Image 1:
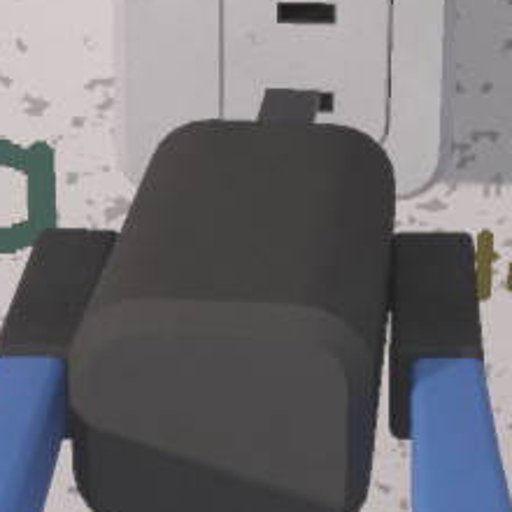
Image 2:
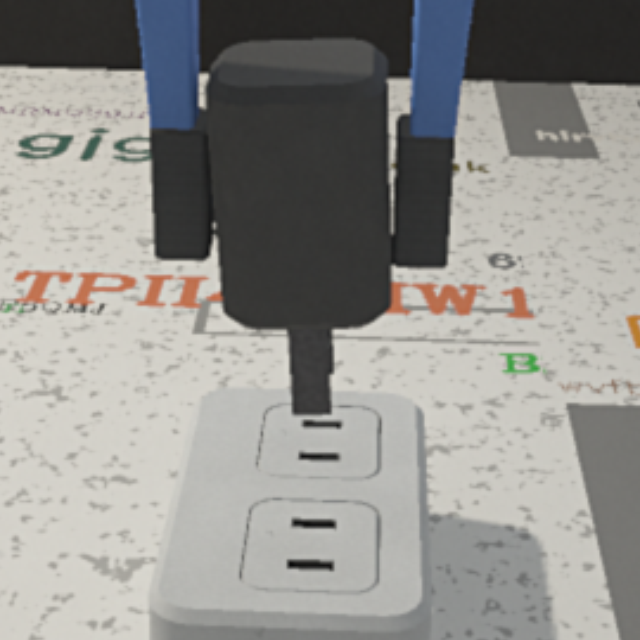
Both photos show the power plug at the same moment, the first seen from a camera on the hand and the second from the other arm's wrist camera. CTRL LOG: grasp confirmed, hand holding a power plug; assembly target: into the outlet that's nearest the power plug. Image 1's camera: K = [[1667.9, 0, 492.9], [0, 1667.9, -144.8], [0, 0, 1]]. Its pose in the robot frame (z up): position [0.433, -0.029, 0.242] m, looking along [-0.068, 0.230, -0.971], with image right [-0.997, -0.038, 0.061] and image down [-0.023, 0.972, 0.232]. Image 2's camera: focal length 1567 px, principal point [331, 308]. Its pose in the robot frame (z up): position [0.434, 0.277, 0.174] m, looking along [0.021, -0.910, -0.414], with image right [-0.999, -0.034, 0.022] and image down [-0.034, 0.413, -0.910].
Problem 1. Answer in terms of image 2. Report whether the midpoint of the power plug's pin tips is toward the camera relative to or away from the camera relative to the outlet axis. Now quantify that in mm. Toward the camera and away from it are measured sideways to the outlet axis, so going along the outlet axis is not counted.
0.0 mm
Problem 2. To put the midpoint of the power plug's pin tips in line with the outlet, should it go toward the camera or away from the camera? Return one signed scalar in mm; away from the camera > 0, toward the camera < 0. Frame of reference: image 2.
0.0
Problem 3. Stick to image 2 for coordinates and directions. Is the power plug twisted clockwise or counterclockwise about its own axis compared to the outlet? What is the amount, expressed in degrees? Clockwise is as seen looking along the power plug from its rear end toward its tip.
0°
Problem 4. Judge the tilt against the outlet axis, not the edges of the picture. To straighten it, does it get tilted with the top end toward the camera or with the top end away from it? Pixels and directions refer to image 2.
Top away
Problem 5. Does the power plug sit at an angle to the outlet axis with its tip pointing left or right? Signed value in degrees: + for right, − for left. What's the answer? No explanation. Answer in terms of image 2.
4
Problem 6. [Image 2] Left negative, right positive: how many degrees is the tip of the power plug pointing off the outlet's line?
4°
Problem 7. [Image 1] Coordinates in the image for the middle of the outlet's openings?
[306, 57]
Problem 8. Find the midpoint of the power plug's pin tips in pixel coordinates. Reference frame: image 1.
[293, 142]
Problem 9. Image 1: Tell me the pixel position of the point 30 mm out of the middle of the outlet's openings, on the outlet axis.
[293, 146]
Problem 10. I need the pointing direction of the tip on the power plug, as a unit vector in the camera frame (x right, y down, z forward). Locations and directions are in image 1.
[0.00, -0.29, 0.96]
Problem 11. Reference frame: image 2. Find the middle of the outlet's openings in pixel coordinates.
[312, 543]
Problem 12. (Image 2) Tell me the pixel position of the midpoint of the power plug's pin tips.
[314, 393]
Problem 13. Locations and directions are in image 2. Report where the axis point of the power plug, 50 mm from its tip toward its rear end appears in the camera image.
[299, 102]
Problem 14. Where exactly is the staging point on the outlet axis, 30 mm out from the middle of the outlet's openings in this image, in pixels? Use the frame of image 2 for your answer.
[315, 386]
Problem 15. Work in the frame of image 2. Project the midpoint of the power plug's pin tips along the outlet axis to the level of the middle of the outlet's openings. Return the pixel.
[311, 543]
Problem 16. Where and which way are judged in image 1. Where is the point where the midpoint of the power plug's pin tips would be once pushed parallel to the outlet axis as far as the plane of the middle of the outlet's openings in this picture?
[304, 57]
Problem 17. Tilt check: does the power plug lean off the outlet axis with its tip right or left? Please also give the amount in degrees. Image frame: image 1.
Right, 3°
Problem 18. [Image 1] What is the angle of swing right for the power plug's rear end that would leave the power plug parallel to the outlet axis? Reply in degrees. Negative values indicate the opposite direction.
3
